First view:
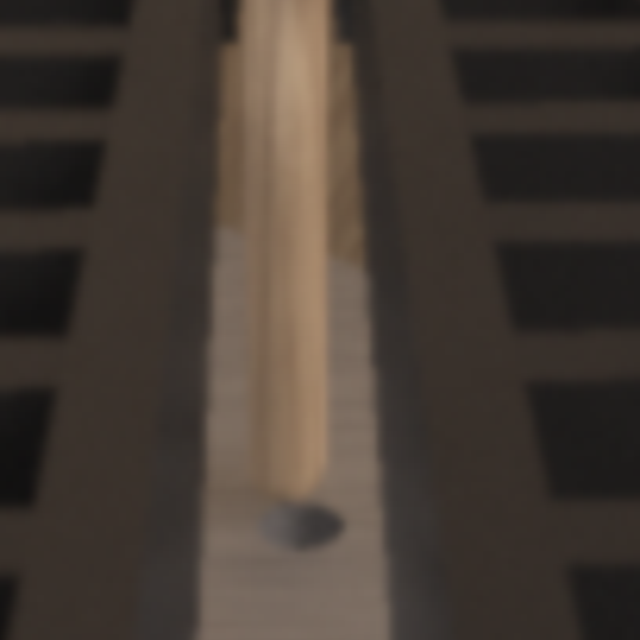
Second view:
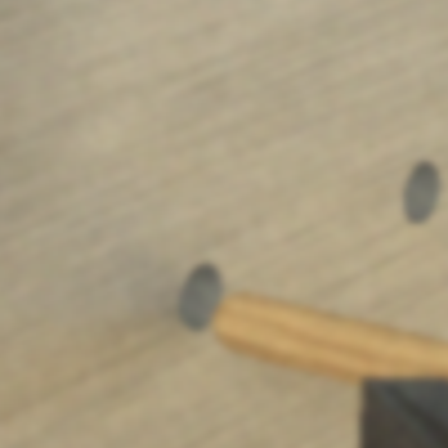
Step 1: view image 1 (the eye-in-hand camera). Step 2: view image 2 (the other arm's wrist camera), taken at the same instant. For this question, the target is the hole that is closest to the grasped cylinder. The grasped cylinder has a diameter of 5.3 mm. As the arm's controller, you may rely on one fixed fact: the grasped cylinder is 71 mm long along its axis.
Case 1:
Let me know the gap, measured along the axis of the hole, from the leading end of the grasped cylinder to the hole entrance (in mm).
1 mm
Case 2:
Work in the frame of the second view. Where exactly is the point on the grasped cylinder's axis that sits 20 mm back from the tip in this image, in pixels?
(423, 368)
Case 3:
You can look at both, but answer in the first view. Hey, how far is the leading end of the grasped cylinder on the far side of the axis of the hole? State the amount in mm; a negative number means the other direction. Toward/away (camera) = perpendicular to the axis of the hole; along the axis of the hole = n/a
+2
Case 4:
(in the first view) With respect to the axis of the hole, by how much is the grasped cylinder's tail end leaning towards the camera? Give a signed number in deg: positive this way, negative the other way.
0
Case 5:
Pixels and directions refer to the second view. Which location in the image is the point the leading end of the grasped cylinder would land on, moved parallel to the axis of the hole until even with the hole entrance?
(209, 314)
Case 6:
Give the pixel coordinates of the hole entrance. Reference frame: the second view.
(201, 297)
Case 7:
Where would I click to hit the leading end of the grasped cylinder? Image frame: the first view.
(286, 496)
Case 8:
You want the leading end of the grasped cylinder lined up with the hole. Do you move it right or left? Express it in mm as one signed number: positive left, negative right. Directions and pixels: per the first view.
-1
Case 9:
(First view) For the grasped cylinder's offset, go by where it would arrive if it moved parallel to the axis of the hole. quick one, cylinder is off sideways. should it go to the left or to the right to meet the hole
to the right
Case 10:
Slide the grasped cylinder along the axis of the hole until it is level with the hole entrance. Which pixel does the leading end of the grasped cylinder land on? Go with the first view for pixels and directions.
(286, 511)
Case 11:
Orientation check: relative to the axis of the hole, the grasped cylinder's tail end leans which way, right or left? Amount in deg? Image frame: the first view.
0 degrees
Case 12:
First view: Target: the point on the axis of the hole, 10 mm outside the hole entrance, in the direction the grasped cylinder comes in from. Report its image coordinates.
(300, 385)
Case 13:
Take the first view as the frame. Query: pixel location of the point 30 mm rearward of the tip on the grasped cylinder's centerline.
(285, 70)
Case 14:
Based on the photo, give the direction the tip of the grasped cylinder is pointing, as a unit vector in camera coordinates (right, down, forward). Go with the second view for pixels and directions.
[-0.68, -0.18, 0.71]
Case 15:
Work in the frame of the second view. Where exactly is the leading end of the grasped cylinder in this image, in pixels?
(219, 317)
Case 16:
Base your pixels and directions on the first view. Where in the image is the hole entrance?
(301, 525)
